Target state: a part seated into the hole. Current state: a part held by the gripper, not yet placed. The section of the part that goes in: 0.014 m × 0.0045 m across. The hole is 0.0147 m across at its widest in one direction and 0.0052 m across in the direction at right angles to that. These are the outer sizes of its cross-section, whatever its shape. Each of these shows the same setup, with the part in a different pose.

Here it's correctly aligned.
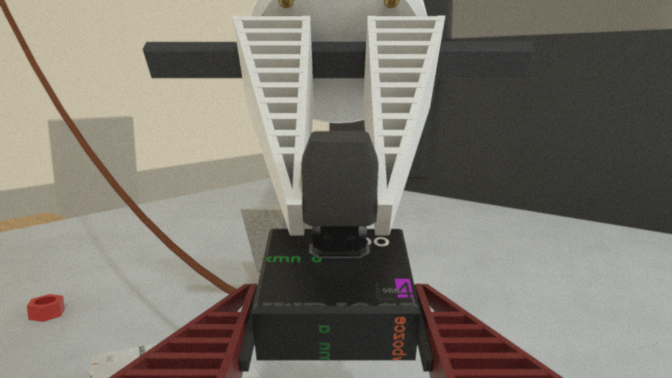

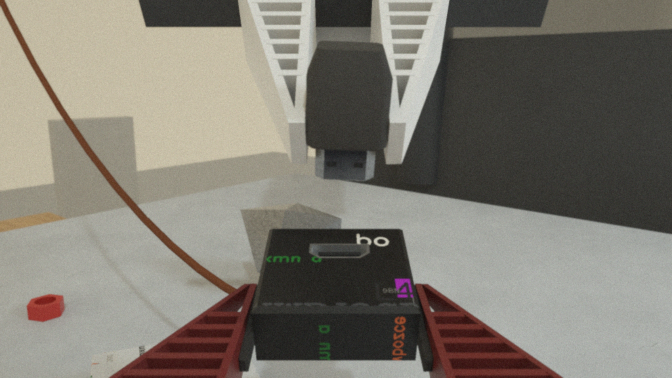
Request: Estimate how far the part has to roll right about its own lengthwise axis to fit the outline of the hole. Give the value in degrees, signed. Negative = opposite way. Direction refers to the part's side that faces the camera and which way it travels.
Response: 0
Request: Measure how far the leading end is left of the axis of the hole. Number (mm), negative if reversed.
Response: -1.0
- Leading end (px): (344, 176)
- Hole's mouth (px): (339, 250)
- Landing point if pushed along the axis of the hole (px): (343, 253)
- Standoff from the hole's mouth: 22.8 mm

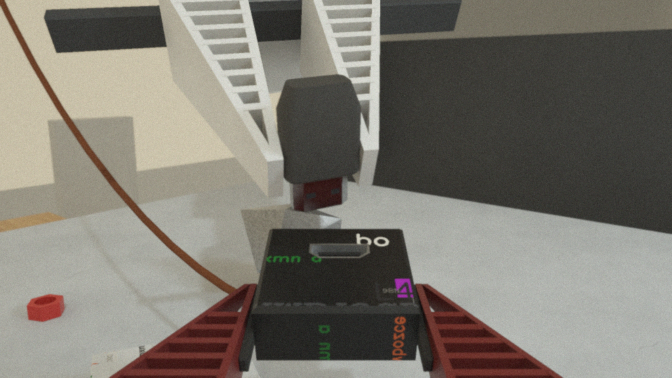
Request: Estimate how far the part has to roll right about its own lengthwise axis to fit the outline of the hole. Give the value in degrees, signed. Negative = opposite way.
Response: -21
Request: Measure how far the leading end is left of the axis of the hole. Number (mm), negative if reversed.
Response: 4.8
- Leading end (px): (320, 204)
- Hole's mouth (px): (339, 250)
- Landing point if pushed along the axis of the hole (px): (321, 254)
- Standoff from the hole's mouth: 15.0 mm

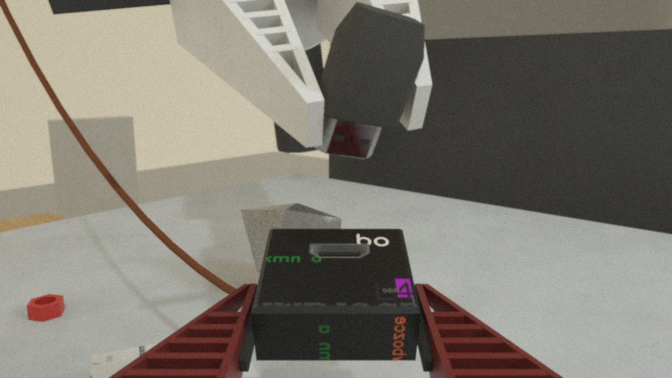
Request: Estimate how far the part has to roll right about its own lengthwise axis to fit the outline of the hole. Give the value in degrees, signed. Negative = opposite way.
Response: -18
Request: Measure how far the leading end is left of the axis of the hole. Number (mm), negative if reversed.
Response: -0.7
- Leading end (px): (342, 152)
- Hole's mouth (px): (339, 250)
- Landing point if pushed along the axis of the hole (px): (342, 263)
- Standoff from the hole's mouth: 31.0 mm

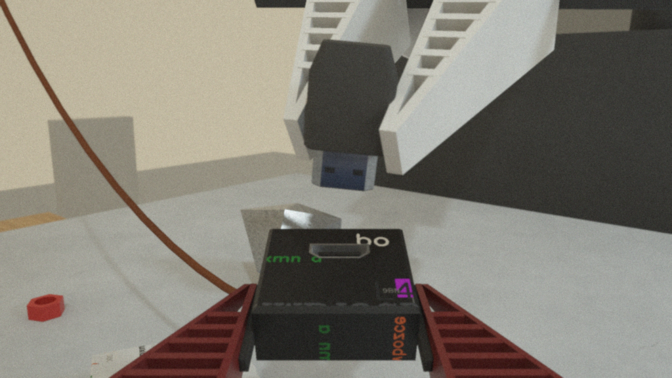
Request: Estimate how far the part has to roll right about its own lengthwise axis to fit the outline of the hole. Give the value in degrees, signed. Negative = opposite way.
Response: 3
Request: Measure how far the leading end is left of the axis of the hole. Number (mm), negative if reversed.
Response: -0.6
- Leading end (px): (342, 186)
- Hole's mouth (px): (339, 250)
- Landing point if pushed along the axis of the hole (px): (341, 272)
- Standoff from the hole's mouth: 24.2 mm

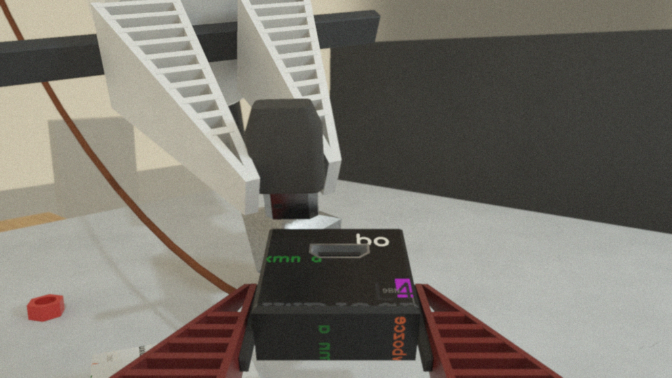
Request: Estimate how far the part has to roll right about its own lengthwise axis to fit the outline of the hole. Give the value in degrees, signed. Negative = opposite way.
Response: 2
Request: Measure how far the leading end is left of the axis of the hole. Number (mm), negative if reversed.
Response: 12.3
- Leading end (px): (292, 215)
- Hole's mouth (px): (339, 250)
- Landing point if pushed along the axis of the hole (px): (293, 239)
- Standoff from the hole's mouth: 7.6 mm

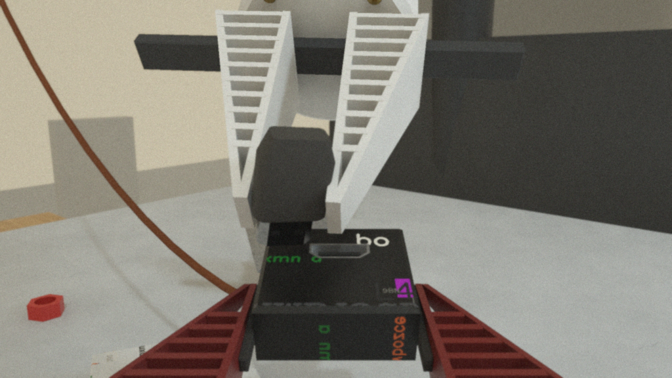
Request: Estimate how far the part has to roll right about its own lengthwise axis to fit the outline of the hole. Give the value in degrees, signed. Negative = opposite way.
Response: -18
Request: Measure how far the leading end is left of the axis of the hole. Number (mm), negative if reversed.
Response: 14.7
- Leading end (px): (283, 240)
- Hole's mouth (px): (339, 250)
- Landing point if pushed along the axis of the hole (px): (283, 249)
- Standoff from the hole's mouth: 2.9 mm

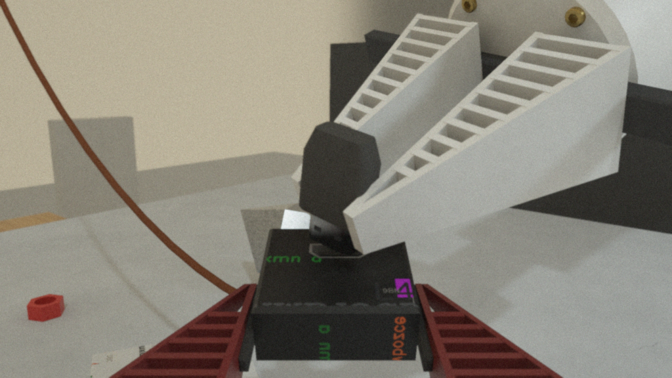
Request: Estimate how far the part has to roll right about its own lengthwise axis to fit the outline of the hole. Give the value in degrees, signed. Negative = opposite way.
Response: 35
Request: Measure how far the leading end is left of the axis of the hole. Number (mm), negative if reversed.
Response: 2.3
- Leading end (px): (330, 243)
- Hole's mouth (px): (339, 250)
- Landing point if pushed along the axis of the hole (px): (330, 253)
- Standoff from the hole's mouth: 3.0 mm
